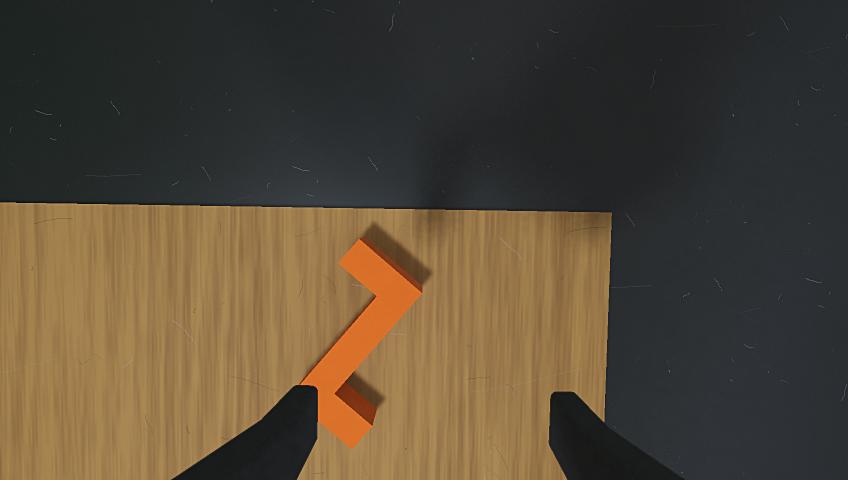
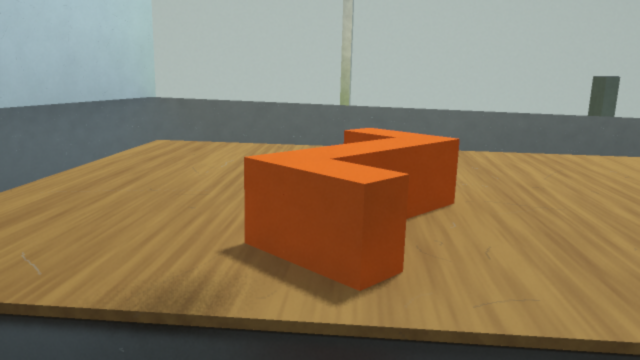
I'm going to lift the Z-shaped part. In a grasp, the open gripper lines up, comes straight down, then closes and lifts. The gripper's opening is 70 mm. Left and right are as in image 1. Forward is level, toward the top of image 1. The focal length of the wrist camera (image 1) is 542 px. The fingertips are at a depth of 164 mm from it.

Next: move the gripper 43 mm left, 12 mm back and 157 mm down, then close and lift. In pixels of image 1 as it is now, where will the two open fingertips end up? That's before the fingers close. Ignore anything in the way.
[300, 333] and [417, 336]

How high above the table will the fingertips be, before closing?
3 mm

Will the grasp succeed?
Yes
